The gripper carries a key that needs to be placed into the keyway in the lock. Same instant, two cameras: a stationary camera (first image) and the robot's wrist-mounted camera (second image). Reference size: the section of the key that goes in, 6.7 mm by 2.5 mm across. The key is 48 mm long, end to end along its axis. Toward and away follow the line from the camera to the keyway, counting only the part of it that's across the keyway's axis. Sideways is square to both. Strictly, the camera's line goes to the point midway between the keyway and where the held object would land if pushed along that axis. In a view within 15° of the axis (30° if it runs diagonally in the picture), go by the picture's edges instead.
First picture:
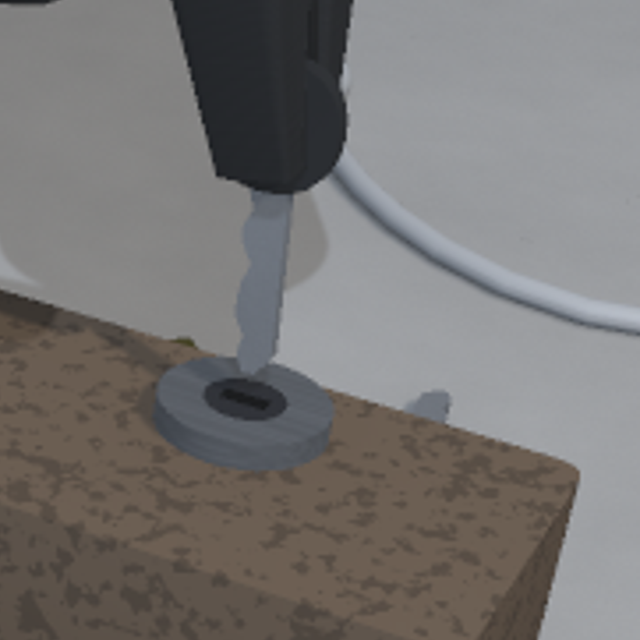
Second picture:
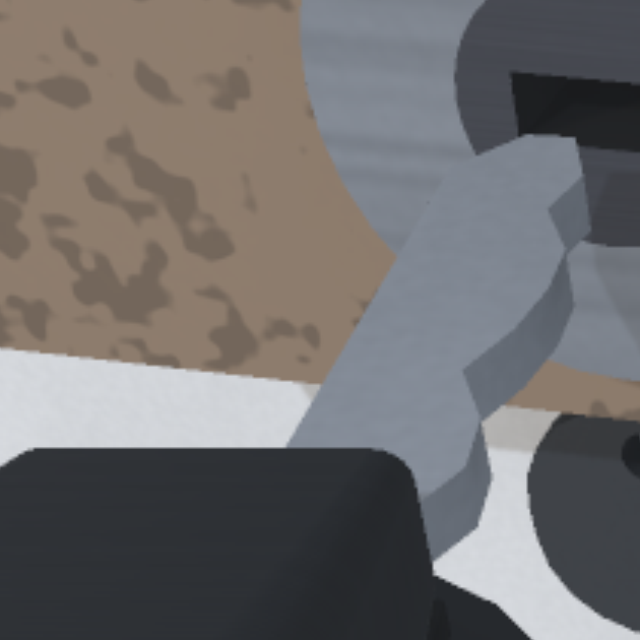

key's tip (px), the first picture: (250, 370)
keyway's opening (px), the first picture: (245, 399)
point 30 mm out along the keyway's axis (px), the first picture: (277, 218)
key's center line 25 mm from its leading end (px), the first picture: (267, 212)
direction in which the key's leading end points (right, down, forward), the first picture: [-0.01, 0.85, 0.53]
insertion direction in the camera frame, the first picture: [-0.06, 0.81, 0.59]
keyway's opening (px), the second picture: (595, 113)
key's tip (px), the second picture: (555, 163)
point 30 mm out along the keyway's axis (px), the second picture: (303, 500)
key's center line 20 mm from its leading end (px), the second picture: (409, 443)
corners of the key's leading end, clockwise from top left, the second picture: (527, 134), (574, 137), (583, 192), (536, 189)
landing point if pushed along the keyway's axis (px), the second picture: (595, 111)
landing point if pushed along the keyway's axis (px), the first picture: (245, 399)

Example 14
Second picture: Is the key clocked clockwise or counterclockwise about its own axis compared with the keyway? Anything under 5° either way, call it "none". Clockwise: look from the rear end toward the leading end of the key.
none

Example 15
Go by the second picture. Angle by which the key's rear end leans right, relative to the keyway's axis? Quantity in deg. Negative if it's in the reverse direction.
5.1

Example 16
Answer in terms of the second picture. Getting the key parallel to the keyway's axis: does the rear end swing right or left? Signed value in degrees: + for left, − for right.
5.1

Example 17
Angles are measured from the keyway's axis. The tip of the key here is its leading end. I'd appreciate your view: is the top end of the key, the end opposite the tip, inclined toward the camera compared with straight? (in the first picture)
No

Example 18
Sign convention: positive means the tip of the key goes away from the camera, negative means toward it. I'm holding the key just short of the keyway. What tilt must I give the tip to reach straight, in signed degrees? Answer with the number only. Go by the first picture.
3.6

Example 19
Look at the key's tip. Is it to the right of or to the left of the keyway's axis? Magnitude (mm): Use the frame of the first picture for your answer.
0 mm
